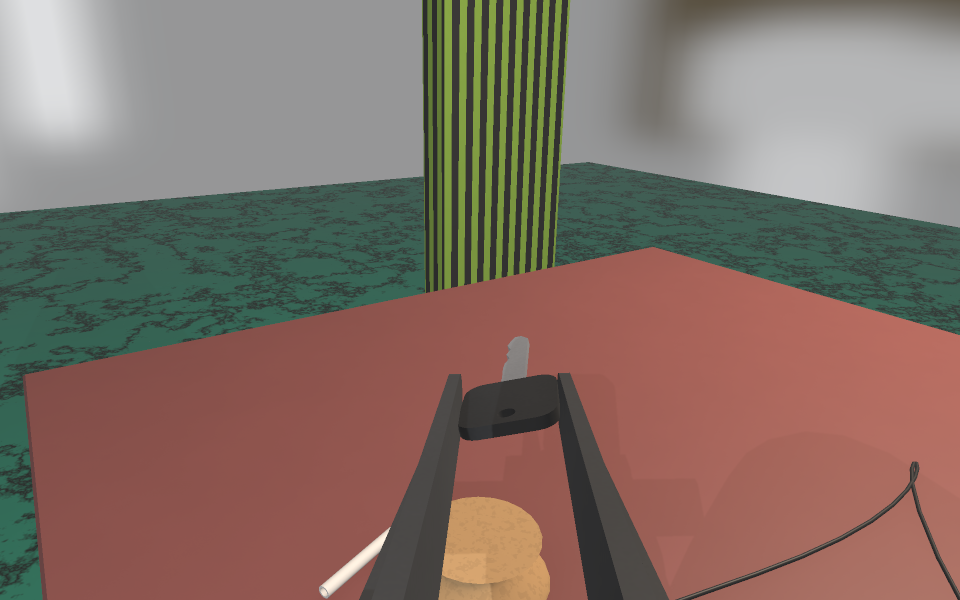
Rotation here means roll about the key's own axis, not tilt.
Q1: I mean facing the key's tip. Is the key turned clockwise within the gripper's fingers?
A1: yes

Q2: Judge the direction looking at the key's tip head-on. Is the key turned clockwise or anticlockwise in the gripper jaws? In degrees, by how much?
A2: 12 degrees clockwise

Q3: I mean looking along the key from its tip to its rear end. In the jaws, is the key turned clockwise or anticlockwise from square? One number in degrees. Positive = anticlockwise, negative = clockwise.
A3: -12

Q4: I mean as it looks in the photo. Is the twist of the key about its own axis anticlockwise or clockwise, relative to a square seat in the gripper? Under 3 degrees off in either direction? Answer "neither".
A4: anticlockwise
